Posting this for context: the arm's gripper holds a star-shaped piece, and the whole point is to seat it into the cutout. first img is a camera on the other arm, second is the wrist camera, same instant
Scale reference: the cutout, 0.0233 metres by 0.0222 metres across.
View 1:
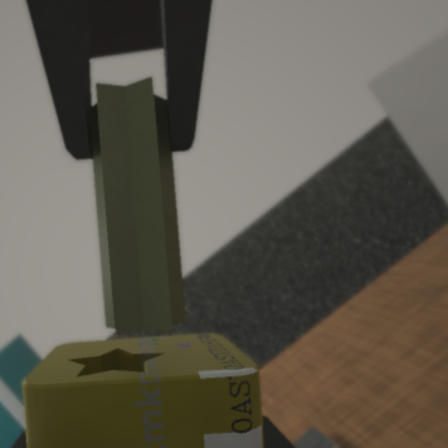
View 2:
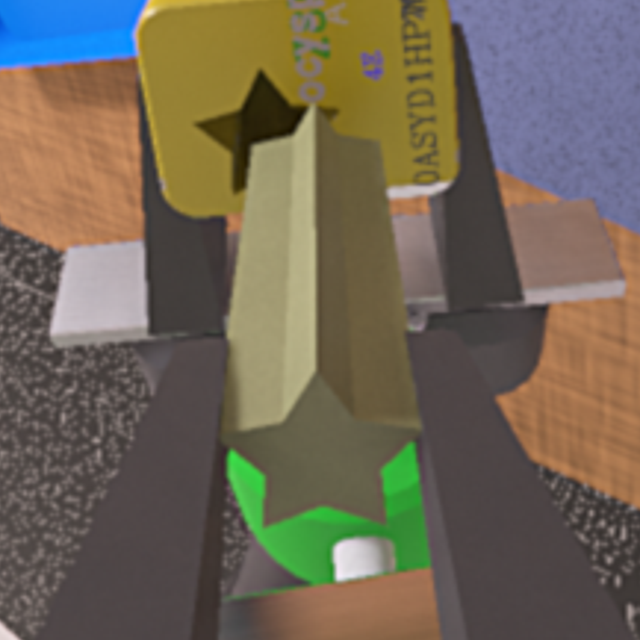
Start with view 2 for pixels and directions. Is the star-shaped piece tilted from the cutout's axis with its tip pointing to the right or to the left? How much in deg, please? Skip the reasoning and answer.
1° right

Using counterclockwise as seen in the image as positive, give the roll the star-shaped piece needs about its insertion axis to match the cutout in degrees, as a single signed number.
3

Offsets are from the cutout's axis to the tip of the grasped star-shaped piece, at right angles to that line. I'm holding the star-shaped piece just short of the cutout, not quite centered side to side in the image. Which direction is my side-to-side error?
Rightward.

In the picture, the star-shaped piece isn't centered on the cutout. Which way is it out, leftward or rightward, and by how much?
Rightward, 7.3 mm
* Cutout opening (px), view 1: (115, 361)
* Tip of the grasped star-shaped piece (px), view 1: (145, 327)
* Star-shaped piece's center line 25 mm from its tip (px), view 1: (136, 215)
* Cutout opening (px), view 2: (269, 137)
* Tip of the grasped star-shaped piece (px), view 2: (317, 161)
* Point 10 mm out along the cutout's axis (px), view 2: (267, 173)
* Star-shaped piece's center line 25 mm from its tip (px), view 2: (318, 270)
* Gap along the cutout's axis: 7.3 mm
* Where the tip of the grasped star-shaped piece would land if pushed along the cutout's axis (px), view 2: (316, 135)
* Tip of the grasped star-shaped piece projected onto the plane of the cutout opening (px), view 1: (147, 359)
